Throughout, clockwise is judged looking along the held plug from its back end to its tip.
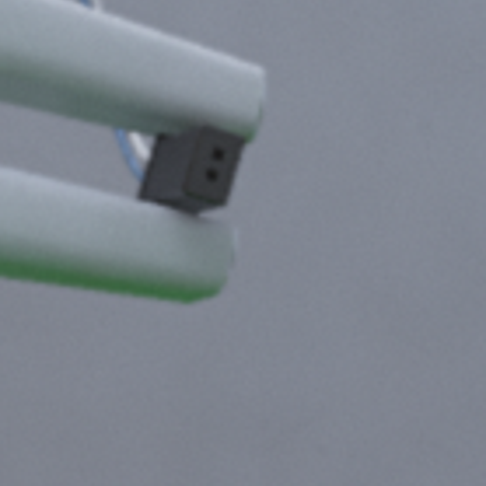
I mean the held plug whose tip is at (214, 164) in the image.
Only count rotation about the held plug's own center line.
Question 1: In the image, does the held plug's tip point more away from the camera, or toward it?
Toward
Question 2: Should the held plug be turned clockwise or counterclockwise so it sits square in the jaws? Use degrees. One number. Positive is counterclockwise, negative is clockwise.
-5
